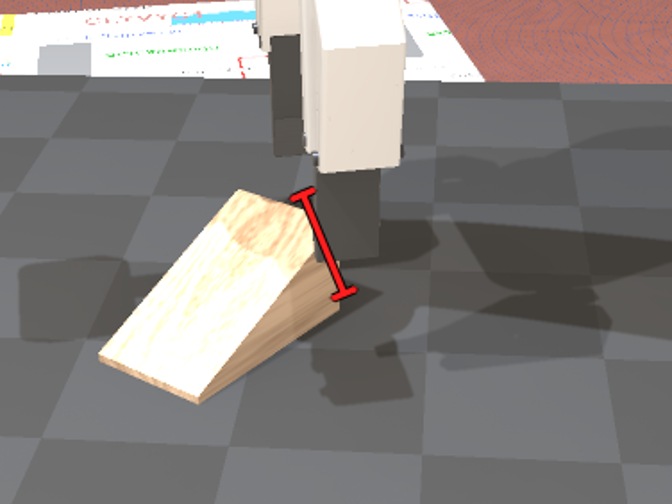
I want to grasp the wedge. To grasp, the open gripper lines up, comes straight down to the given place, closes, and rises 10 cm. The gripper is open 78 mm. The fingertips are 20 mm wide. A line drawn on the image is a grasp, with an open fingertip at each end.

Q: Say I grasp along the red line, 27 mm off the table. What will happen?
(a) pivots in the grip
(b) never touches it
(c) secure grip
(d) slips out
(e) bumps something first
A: d
